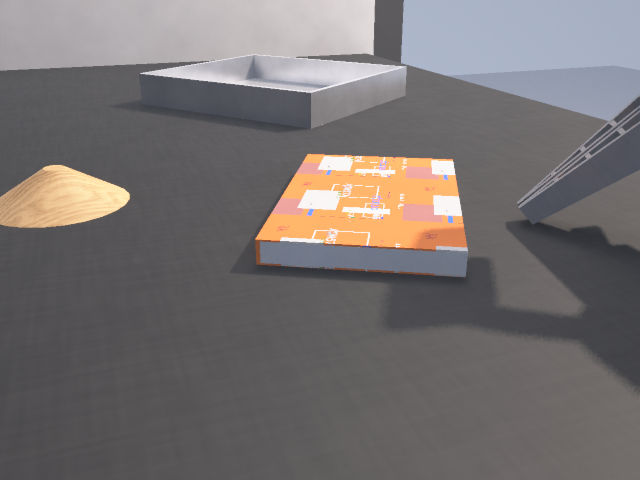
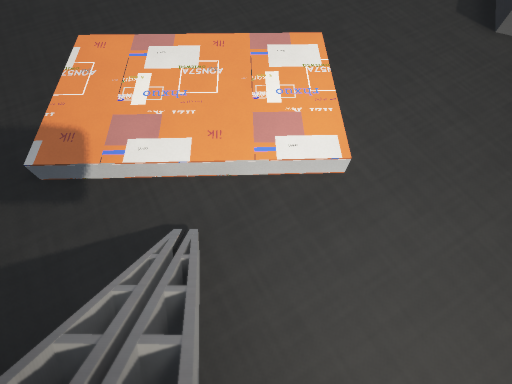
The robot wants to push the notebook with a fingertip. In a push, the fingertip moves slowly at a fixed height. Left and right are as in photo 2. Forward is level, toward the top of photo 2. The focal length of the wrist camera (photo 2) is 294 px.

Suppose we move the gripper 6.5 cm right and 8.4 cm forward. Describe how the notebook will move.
It slides, and turns counterclockwise by about 25° (seen from above).

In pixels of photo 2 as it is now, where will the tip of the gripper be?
(318, 101)
